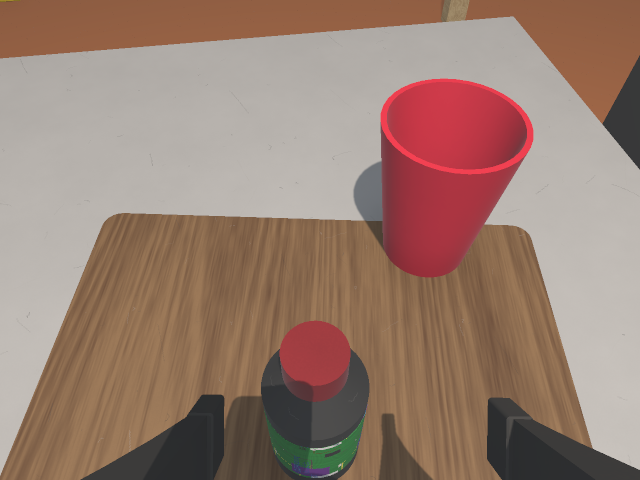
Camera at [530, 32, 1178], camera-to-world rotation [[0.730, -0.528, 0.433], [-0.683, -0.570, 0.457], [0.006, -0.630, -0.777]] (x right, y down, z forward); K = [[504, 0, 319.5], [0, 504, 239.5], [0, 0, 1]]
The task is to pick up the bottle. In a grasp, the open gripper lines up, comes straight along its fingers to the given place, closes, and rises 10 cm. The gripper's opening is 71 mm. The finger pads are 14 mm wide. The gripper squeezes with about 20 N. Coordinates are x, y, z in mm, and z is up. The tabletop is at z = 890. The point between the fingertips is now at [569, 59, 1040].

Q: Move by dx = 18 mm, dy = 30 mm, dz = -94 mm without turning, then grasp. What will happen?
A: It's held firmly, and lifts cleanly.

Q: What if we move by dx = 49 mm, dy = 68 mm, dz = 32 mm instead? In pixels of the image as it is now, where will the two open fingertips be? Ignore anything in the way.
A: [208, 135] and [426, 137]
